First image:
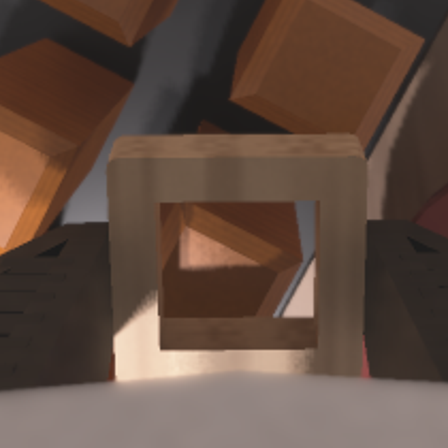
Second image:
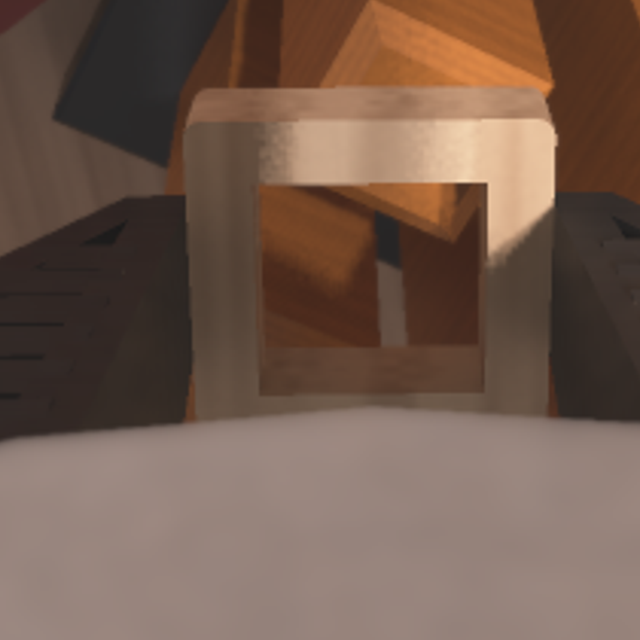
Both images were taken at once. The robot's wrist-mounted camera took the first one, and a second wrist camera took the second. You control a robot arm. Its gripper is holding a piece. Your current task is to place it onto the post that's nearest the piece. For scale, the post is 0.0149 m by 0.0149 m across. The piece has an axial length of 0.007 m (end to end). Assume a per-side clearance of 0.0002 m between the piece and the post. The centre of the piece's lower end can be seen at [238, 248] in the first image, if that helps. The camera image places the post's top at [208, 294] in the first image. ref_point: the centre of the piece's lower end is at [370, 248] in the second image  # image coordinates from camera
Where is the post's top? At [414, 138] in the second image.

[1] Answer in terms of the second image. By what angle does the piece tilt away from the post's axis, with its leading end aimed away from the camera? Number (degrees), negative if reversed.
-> 9
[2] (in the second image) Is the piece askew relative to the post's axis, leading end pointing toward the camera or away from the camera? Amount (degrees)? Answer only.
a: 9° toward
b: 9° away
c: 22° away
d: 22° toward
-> b
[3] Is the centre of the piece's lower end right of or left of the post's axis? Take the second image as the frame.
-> left
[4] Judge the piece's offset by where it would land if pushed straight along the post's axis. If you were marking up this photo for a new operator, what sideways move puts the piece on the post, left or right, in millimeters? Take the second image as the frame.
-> Right, 3.6 mm
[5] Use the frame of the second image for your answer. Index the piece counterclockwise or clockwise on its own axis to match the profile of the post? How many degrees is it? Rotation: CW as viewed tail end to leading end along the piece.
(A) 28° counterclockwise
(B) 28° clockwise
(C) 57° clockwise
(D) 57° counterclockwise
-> B
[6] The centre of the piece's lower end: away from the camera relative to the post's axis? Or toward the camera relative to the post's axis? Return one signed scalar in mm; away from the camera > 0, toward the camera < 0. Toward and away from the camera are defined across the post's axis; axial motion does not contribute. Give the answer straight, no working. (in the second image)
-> 6.0
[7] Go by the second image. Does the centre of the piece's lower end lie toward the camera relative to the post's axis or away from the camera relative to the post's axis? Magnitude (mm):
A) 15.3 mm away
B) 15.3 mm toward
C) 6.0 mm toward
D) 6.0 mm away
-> D
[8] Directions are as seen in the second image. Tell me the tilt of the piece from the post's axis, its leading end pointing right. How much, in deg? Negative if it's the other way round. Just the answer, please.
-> 1
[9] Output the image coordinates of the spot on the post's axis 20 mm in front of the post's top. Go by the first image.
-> [199, 356]
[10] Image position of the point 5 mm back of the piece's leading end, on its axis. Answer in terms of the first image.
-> [238, 267]
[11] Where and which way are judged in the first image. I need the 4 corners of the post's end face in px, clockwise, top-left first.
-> [185, 225], [278, 273], [230, 361], [138, 315]
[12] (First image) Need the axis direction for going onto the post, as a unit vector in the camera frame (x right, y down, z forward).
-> [-0.02, -0.20, 0.98]
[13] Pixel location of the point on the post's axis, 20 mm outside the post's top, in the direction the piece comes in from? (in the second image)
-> [429, 292]
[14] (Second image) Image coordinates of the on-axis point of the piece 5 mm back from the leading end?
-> [371, 277]
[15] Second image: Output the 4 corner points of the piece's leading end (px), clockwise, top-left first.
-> [192, 87], [545, 84], [536, 398], [206, 402]
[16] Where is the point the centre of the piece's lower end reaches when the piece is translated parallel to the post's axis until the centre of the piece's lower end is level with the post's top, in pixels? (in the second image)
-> [369, 213]
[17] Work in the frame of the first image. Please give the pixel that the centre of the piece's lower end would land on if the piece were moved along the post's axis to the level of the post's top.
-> [238, 237]
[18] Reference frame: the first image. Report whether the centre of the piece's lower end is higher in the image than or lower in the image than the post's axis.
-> higher
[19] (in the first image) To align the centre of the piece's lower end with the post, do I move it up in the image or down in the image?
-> down
